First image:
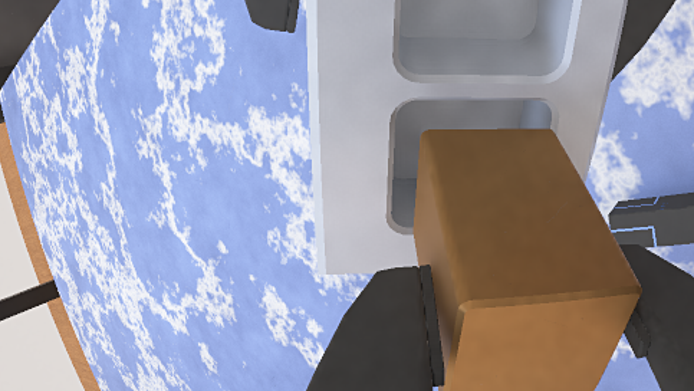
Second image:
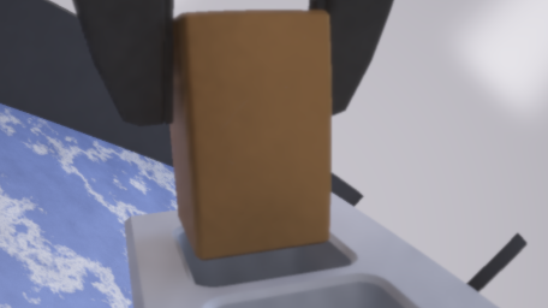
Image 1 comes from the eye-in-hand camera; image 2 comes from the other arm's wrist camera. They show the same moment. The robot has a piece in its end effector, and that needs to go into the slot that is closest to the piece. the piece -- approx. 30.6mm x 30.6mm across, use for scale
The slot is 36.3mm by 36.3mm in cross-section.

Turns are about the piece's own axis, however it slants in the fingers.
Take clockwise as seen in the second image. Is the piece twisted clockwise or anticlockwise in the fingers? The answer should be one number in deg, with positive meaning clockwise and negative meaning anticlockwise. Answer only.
+6
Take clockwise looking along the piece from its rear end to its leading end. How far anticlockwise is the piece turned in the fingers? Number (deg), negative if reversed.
-6
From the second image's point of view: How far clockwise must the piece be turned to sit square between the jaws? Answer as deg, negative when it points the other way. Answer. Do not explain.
-6
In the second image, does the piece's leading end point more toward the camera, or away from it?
away
